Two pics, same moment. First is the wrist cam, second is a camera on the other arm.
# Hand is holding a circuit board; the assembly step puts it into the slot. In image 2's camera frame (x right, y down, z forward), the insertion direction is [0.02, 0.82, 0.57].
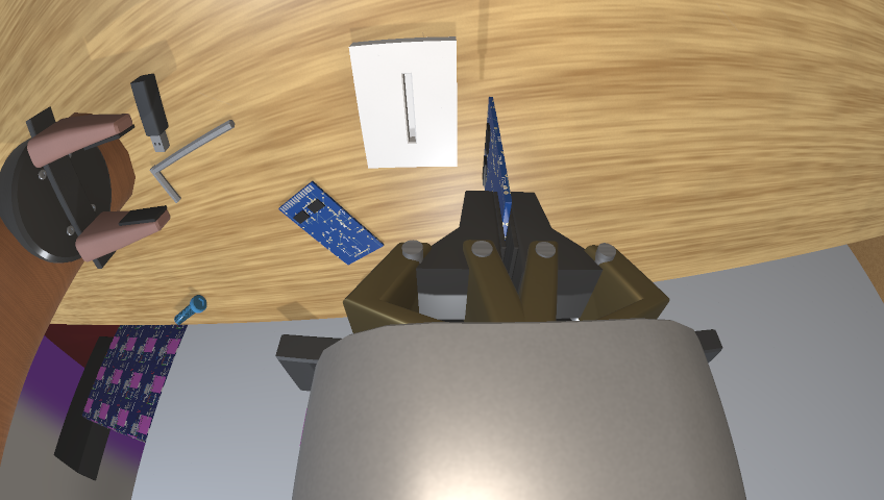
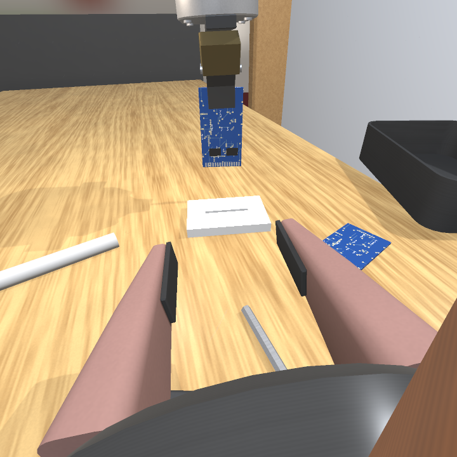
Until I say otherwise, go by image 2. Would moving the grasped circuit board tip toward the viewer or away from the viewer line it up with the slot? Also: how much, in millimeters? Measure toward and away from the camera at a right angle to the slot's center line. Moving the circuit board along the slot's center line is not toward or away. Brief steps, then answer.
Image 2: tip at (221, 166), slot at (226, 210)
Image 1: tip at (487, 134), slot at (409, 109)
Let g be the gap along the axis, d the offset away from image 2's camera, and s the offset to the right in image 2
s ≈ -2.7 mm
In image 2 it looks 37.7 mm out along the axis: 0.86 g + 0.51 d = 37.7
In image 1 it looks 31.5 mm across the axis (right is positive): 0.98 d + 0.2 s = 31.5
Solving: g = 24.4 mm, d = 32.7 mm
Answer: 32.7 mm toward

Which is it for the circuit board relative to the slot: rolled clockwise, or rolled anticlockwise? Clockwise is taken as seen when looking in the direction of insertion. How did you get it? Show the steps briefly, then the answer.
Across its tip, its midline runs from (202, 166) to (241, 165)
Matched to the slot, that would run from (202, 167) to (240, 165)
So it's rolled about 2° clockwise
Answer: Clockwise
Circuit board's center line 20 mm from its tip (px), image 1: (491, 162)
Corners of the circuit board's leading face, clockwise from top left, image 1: (488, 96), (493, 96), (486, 168), (482, 168)
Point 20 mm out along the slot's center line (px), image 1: (404, 130)
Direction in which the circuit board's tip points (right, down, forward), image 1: [0.03, -0.74, 0.67]
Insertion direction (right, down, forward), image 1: [0.02, -0.72, 0.69]
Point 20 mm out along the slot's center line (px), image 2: (226, 187)
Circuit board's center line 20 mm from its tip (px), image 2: (221, 143)
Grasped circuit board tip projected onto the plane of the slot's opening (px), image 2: (222, 191)
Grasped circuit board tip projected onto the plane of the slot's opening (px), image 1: (483, 108)

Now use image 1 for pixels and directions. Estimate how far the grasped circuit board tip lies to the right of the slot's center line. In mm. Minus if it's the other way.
32.8
